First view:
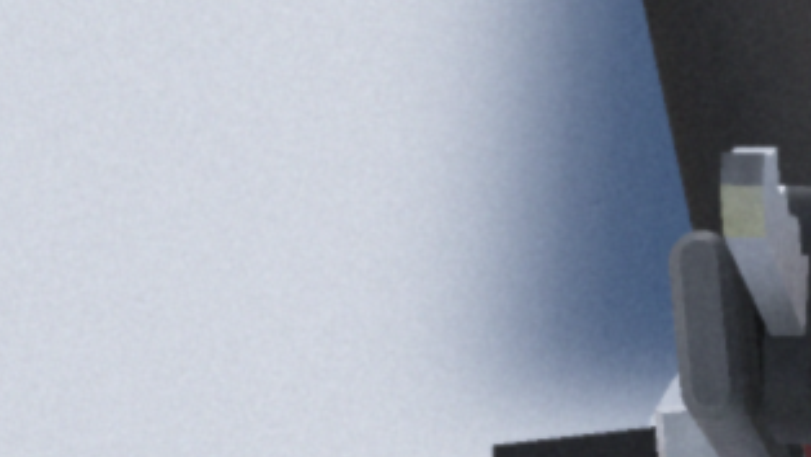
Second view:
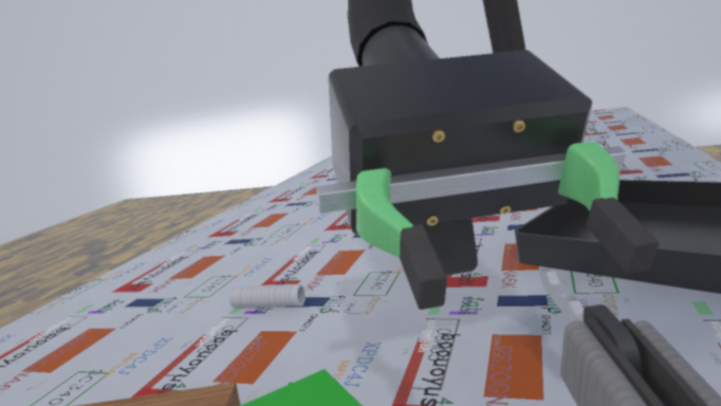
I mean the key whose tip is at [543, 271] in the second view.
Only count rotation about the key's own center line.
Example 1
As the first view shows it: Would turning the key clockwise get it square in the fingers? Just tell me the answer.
no
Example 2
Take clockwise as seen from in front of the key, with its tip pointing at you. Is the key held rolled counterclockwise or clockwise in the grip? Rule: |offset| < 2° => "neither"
clockwise
